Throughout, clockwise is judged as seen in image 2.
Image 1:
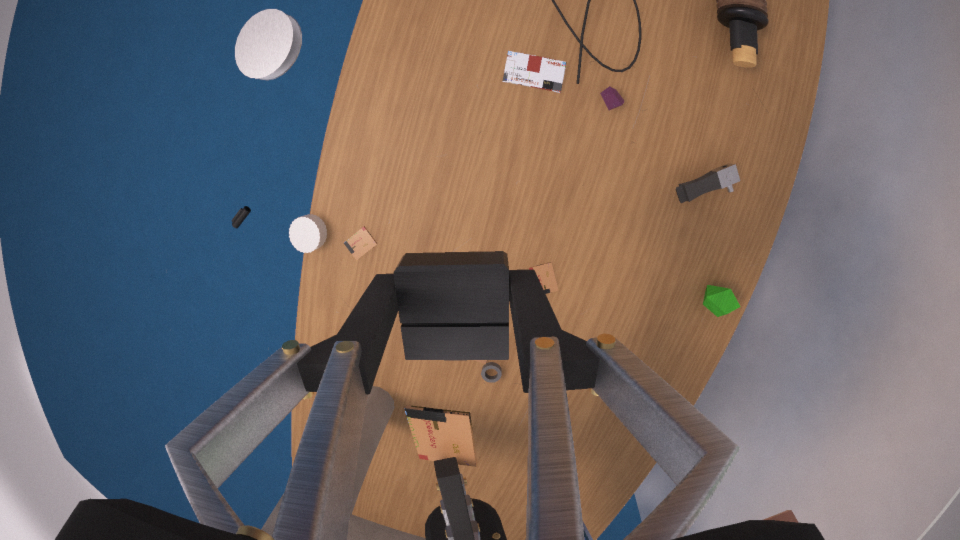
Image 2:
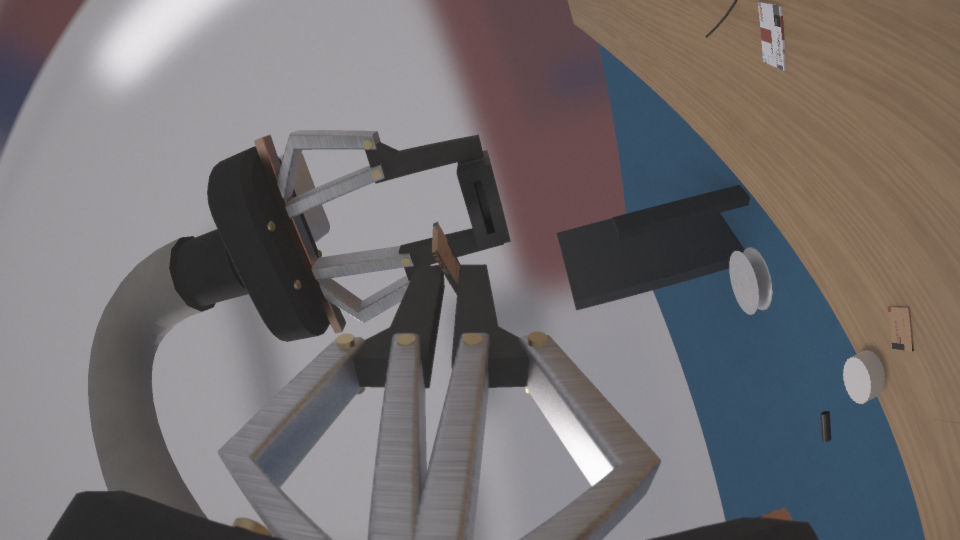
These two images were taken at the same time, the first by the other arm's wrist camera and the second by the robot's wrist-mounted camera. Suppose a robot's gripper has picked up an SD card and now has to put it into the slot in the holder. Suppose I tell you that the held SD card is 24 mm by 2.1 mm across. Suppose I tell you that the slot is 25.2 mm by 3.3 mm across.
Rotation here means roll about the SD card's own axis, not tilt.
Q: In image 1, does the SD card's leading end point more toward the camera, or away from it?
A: Toward
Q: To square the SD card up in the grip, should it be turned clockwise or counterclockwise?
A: Clockwise
